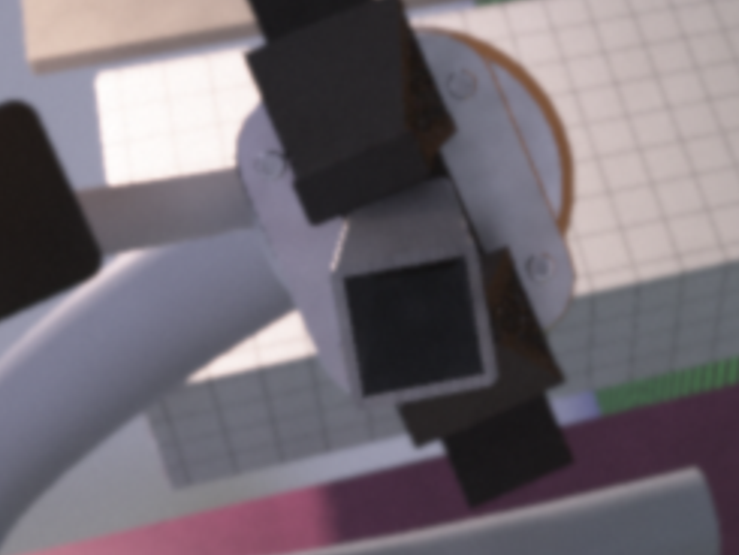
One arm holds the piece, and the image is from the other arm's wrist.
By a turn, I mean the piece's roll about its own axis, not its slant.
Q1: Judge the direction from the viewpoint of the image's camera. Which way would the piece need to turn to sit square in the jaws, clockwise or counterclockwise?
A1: counterclockwise
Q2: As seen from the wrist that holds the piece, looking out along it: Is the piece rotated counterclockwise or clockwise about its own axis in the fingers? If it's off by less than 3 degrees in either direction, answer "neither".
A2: counterclockwise
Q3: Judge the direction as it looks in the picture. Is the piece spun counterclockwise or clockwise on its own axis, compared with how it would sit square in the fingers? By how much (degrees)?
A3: clockwise, 14 degrees
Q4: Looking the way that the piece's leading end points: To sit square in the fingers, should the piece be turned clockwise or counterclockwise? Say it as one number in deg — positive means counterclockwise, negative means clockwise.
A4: -14
